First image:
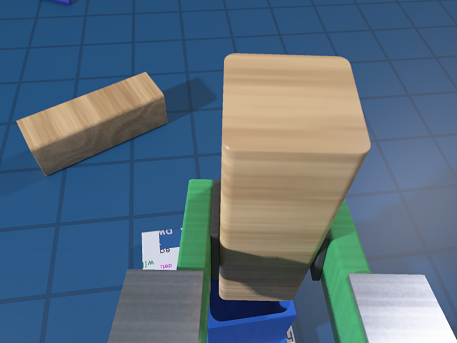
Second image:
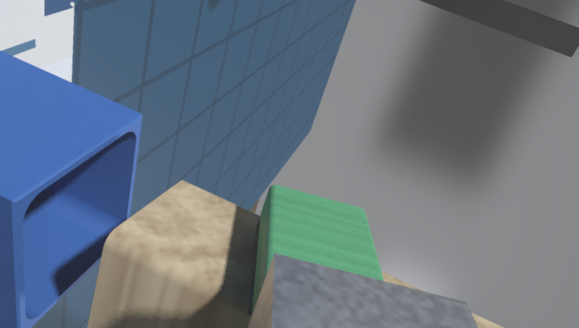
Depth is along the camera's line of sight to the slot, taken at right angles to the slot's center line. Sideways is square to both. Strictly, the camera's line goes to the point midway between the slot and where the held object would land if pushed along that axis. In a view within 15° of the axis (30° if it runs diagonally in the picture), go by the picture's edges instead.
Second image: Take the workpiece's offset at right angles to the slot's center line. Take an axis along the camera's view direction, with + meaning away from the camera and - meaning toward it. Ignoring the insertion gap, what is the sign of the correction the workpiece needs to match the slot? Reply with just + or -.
-

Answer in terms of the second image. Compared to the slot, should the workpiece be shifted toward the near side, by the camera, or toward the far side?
Toward the near side, 2.8 mm.

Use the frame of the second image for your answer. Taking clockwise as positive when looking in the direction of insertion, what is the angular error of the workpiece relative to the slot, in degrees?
9°

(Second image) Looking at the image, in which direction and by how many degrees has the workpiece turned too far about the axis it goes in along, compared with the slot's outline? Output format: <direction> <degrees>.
clockwise 9

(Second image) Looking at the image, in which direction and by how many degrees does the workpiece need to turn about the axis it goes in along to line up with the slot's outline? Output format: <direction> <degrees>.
counterclockwise 9

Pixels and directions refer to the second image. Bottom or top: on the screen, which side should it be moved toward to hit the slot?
top

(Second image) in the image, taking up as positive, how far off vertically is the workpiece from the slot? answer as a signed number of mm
-1.9 mm
